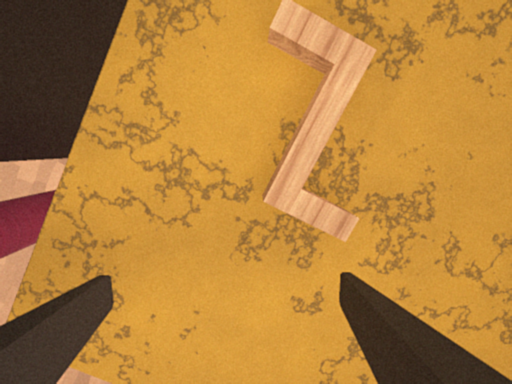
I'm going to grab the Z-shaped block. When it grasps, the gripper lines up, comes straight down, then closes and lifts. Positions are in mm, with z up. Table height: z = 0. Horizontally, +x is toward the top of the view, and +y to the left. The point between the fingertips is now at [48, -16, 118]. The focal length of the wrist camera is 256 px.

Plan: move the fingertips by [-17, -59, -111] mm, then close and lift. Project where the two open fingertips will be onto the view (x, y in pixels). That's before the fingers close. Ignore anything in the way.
[256, 235] and [362, 234]

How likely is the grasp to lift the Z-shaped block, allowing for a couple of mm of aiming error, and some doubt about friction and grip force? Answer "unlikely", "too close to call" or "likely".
unlikely
